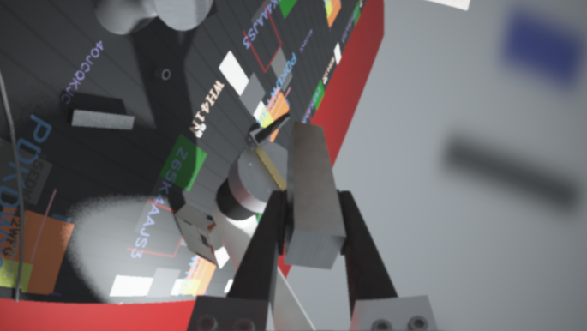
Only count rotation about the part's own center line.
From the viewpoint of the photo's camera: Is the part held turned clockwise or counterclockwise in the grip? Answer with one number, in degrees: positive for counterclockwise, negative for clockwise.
-13
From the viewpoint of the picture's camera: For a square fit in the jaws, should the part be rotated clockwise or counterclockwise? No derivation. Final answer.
counterclockwise
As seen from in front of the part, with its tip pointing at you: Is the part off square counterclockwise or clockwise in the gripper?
counterclockwise
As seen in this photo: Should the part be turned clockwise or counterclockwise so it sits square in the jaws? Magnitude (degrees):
13° counterclockwise
